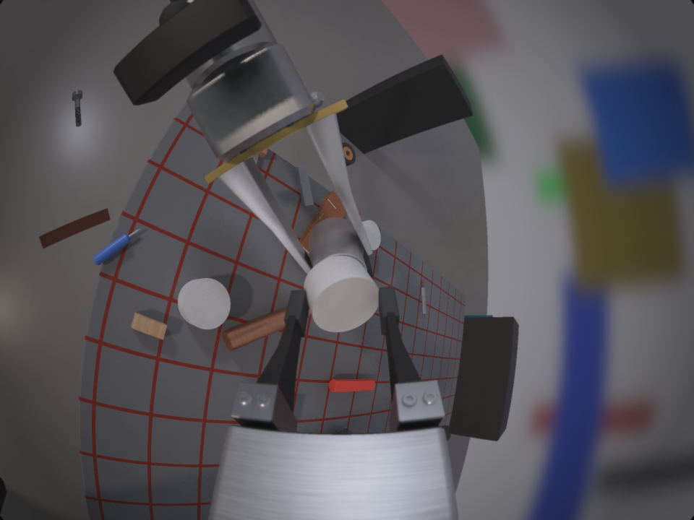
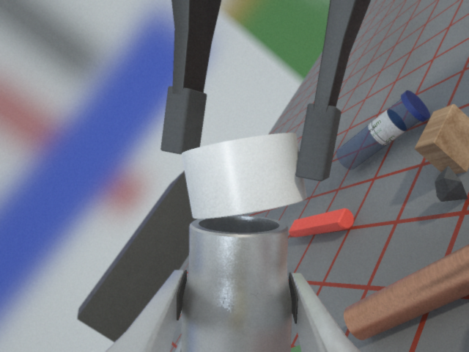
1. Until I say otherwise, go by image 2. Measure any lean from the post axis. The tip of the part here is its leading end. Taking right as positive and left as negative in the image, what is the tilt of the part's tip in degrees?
11°
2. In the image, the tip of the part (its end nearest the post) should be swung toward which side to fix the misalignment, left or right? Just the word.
left
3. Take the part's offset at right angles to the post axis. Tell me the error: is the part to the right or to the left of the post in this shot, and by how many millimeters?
To the right, 4 millimeters
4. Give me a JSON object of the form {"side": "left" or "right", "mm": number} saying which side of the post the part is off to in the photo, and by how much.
{"side": "right", "mm": 4}
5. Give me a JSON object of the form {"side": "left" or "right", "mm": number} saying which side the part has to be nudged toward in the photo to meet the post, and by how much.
{"side": "left", "mm": 4}
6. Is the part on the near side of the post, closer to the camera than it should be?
Yes
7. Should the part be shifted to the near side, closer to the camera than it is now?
No
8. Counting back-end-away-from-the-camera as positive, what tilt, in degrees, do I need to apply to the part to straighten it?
-4 degrees
